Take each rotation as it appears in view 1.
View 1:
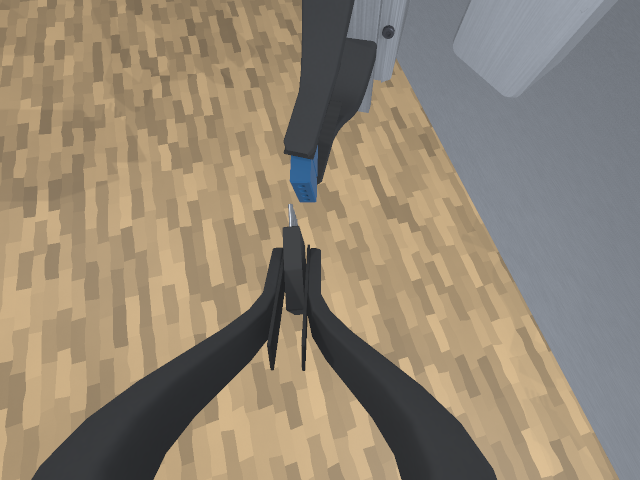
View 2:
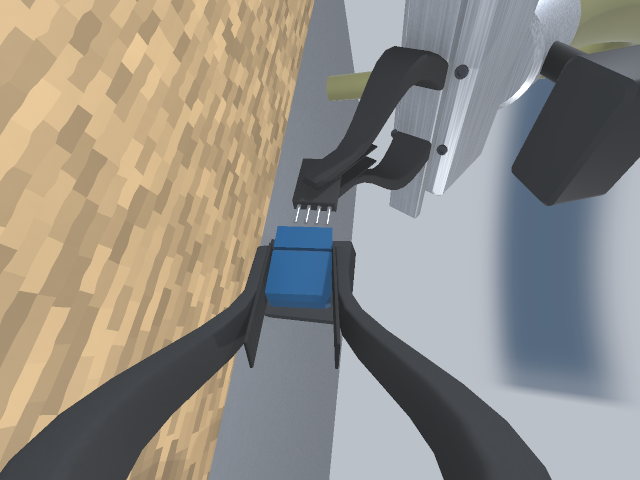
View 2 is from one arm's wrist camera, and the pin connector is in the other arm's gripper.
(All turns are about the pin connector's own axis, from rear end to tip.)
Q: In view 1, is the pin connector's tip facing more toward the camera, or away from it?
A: away
